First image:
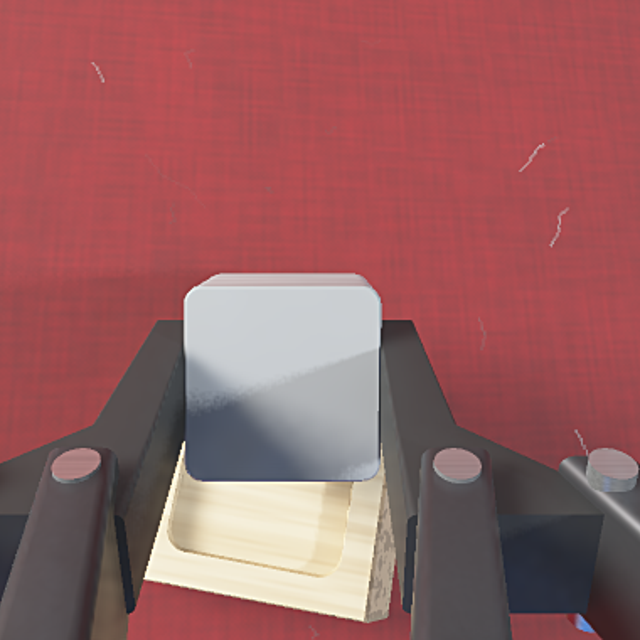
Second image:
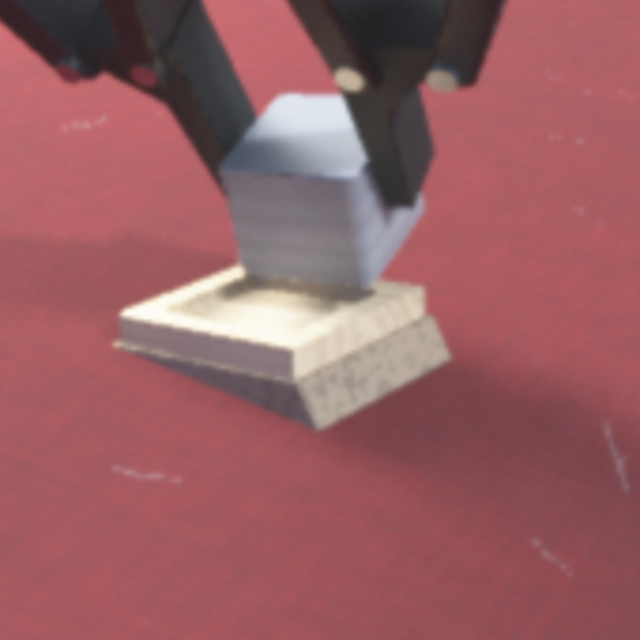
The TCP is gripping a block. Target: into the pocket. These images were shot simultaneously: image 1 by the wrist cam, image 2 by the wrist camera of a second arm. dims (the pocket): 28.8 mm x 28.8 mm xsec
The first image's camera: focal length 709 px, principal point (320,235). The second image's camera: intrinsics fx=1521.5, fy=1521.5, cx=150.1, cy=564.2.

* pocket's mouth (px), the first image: (267,471)
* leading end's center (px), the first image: (288,353)
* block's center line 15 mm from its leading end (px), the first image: (284,373)
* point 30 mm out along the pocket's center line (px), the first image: (251,476)
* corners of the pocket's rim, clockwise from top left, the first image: (201,370), (366,399), (338,581), (162,547)
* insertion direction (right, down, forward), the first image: [0.00, 0.30, 0.96]
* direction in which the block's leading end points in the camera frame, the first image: [-0.01, -0.03, 1.00]
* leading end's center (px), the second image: (333,240)
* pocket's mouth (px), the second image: (271,300)
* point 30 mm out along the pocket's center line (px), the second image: (264,128)
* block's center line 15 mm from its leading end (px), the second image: (320,168)
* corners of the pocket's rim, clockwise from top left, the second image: (156,310), (256,270), (384,290), (287,335)
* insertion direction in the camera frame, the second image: [0.07, 0.89, 0.44]
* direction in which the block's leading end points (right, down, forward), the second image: [0.23, 0.71, 0.66]
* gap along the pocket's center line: 6 mm
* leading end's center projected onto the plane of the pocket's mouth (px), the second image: (334,274)
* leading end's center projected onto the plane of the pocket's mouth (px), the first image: (289,358)
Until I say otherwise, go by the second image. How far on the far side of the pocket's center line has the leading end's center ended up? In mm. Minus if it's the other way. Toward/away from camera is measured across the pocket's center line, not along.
15
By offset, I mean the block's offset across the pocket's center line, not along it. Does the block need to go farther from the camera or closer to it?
Closer to the camera, by 15 mm.
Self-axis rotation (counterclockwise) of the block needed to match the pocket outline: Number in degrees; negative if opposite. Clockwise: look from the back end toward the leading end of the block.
-10
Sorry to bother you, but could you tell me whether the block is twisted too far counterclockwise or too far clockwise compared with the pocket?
Counterclockwise
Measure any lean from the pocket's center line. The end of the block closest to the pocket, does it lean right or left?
It leans right.
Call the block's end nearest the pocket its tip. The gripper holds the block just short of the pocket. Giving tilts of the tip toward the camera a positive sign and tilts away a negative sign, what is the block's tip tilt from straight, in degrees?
-17°
